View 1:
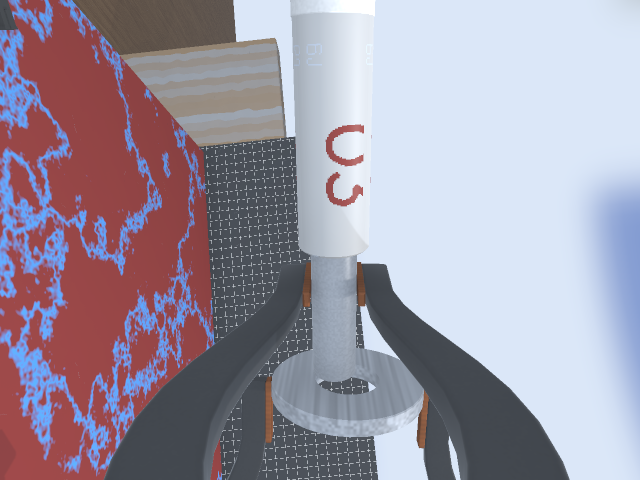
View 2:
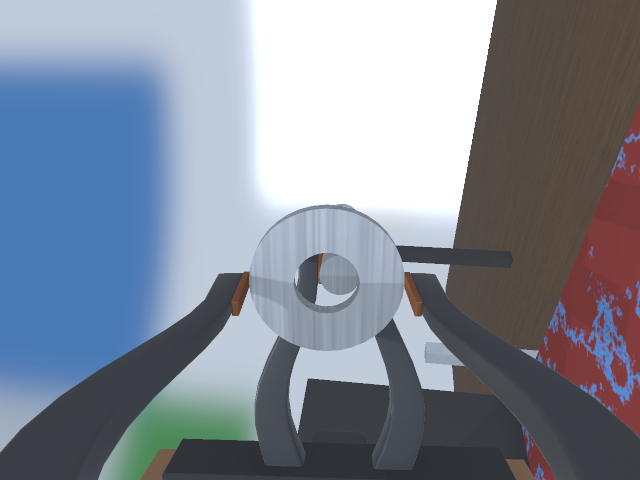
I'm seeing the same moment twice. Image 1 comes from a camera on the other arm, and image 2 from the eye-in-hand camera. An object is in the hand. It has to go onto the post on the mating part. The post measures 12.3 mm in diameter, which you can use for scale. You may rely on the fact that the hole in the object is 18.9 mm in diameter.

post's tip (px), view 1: (334, 368)
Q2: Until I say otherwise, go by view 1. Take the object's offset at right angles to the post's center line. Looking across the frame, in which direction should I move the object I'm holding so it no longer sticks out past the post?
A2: To the left.
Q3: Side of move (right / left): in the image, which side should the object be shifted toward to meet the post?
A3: Left
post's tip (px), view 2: (339, 275)
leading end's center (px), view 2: (326, 277)
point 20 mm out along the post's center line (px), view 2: (339, 296)
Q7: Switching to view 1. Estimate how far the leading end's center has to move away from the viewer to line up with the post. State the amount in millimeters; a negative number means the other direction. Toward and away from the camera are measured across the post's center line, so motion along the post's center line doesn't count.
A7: -0.3
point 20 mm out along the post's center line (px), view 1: (334, 424)
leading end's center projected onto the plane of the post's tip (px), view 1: (347, 368)
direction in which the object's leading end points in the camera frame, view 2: [0.01, -0.34, 0.94]
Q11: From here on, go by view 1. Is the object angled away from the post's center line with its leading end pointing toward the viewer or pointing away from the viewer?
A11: away
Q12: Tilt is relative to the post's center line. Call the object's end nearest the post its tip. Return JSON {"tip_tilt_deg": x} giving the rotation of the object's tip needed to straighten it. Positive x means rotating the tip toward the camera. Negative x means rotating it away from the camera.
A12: {"tip_tilt_deg": 8.1}
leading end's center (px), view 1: (347, 378)
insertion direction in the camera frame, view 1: [-0.01, -0.94, -0.34]
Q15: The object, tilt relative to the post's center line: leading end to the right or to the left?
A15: right
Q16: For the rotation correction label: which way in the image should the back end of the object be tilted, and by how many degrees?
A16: Right, 2.0°
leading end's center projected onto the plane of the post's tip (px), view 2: (327, 274)
